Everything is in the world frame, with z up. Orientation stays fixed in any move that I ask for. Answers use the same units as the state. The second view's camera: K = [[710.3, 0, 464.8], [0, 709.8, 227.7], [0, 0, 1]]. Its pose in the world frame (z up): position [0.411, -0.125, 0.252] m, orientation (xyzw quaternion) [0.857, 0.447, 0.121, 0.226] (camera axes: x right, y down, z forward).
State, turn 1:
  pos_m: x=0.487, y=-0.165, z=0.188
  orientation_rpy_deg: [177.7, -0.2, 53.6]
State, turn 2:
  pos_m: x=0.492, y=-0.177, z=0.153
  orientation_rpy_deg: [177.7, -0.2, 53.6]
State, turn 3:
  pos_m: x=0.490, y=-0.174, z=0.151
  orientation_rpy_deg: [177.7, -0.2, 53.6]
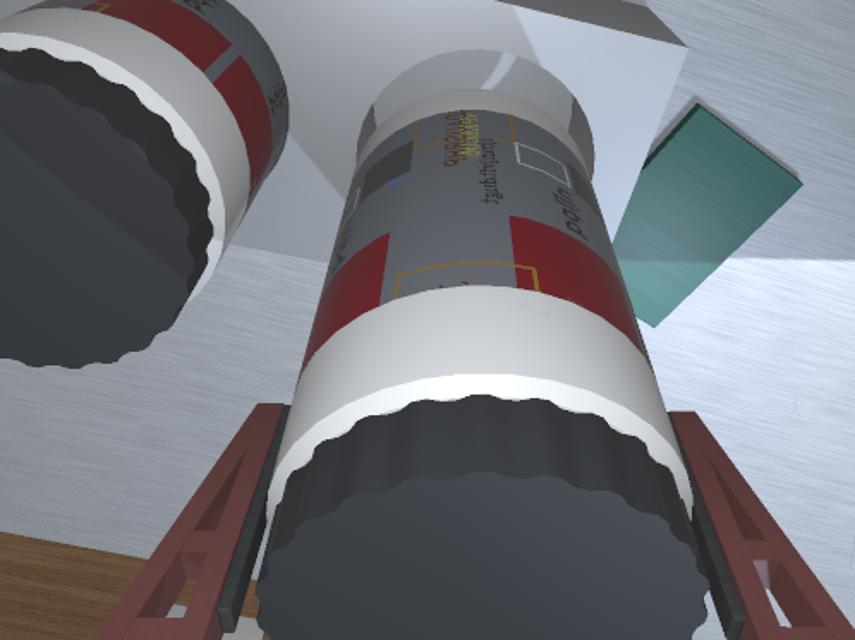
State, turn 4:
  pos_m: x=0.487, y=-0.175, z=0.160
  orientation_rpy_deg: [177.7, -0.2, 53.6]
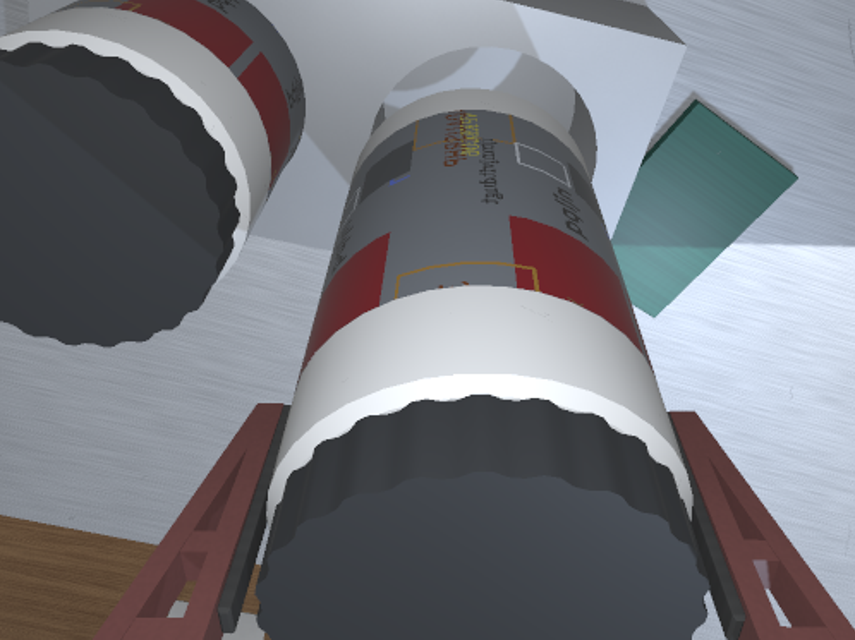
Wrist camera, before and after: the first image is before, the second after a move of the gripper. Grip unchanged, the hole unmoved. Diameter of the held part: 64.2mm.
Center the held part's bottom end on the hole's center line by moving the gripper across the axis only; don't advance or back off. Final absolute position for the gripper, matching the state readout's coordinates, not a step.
x=0.486, y=-0.169, z=0.160
